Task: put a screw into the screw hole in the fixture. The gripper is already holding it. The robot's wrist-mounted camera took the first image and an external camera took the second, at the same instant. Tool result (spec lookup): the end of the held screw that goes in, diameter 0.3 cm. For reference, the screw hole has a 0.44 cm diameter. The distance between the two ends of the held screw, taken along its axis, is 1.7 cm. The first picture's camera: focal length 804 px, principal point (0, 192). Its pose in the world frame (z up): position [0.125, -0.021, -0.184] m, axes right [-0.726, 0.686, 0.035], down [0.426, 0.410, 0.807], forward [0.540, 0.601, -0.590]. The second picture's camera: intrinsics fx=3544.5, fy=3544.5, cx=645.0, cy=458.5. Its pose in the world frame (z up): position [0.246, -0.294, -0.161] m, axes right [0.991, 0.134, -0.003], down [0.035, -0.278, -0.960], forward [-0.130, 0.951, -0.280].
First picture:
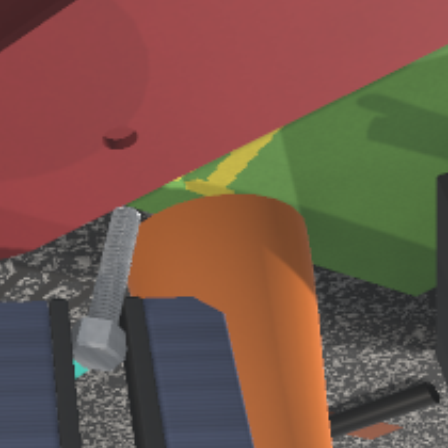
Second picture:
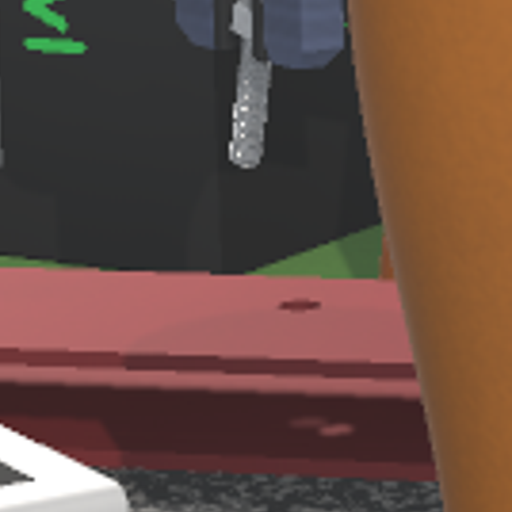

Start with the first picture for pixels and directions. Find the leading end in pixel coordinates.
(126, 214)

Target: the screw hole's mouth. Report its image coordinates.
(119, 138)

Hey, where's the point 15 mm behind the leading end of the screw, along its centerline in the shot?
(98, 340)

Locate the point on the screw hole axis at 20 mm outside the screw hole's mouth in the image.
(142, 281)

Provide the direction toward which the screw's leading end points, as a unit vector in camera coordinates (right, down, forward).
[0.27, -0.75, 0.60]

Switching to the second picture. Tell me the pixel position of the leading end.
(245, 160)

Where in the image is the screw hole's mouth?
(299, 305)

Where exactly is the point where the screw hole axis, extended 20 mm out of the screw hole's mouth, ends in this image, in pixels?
(293, 109)

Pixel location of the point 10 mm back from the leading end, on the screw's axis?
(254, 68)

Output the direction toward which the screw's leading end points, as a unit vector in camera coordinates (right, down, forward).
[-0.15, 0.84, 0.52]

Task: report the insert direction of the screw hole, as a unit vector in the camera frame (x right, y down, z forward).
[0.00, 0.96, 0.28]

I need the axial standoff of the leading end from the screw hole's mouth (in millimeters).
16.2 mm

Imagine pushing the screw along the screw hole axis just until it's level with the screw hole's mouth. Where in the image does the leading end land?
(250, 320)

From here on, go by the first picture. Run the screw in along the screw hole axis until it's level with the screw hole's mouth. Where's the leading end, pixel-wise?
(108, 98)

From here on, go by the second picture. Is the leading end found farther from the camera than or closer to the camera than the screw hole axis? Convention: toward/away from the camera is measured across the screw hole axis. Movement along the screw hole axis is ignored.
closer

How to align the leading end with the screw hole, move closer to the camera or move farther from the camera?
farther

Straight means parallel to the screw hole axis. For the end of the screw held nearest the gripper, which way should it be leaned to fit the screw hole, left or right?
left

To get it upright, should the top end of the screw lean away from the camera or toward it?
away

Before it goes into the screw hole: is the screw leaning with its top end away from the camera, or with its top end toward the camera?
toward

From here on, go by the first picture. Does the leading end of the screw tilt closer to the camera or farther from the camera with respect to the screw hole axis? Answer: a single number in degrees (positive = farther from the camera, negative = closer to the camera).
6
